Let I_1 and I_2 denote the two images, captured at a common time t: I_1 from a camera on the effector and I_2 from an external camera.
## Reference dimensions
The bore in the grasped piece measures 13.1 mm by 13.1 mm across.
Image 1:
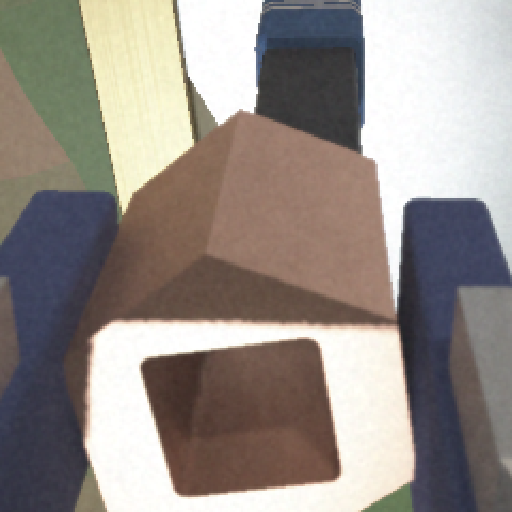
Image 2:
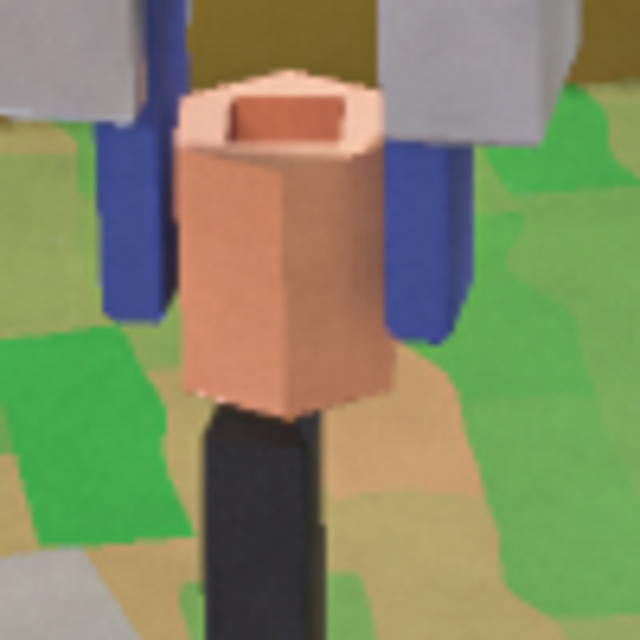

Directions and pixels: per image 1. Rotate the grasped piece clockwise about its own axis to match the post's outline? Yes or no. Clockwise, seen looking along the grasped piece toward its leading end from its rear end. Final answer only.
Yes
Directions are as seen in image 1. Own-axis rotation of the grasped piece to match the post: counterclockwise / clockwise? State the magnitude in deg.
Clockwise, 7°
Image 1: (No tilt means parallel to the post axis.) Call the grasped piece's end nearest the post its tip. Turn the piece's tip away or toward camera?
toward
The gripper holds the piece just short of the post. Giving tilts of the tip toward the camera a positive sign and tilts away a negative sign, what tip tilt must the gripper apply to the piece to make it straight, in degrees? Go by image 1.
+4°
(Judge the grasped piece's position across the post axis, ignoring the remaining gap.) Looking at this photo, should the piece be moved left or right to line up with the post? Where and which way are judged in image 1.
It should be moved right.
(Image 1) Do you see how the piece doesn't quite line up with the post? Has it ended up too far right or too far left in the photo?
It's ended up too far left.
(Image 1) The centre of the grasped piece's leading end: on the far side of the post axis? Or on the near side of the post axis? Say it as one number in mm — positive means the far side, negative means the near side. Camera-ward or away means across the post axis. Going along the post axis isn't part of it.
-2
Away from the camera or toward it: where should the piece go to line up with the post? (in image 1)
Away from it
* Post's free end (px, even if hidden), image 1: (304, 225)
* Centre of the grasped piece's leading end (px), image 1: (266, 239)
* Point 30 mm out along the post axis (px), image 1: (297, 403)
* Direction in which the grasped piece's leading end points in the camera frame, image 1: [0.01, -0.49, 0.87]
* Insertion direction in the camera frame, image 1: [0.01, -0.54, 0.84]
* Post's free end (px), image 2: (262, 407)
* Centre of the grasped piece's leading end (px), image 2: (291, 364)
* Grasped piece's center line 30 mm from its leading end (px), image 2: (285, 126)
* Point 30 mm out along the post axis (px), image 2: (260, 165)
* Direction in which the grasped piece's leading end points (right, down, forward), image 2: [0.05, 0.88, 0.47]
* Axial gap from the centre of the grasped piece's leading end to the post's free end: 6 mm
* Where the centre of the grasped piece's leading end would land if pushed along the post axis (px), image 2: (291, 416)
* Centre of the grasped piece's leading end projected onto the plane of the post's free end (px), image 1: (269, 209)
